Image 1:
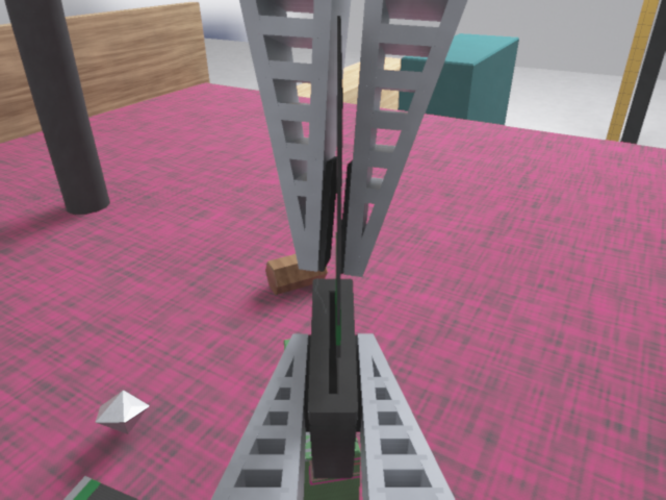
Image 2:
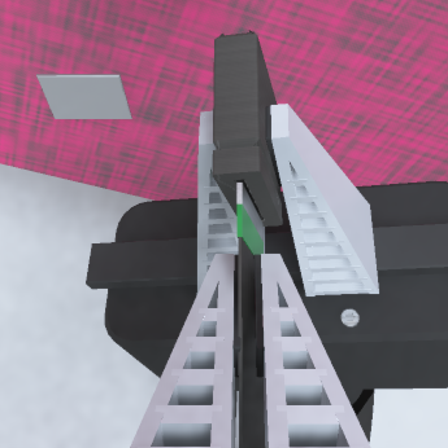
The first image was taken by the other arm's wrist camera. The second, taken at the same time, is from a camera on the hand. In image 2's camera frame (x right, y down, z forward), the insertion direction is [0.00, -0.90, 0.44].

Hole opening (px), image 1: [333, 338]
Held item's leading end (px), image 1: [337, 307]
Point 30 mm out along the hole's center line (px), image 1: [333, 228]
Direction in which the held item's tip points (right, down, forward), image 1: [0.00, 0.71, 0.70]
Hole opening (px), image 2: [250, 202]
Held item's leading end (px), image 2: [251, 205]
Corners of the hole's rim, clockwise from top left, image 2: [235, 180], [243, 180], [263, 221], [256, 221]
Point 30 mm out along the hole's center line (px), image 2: [253, 356]
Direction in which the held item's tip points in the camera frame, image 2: [0.01, -0.90, 0.44]
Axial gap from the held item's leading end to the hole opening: 2.7 mm
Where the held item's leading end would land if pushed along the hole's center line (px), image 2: [250, 192]
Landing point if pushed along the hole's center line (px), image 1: [337, 315]
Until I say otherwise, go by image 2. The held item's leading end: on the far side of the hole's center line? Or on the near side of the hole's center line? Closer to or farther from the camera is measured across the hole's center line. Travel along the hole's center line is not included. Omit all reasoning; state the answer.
Near side
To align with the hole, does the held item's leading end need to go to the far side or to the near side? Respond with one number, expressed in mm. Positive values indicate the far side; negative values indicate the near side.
+5.8
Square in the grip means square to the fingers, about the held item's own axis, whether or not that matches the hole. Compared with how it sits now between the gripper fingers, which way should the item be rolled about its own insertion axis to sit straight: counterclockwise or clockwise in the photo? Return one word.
clockwise
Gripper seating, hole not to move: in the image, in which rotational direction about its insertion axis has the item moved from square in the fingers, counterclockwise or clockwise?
Counterclockwise
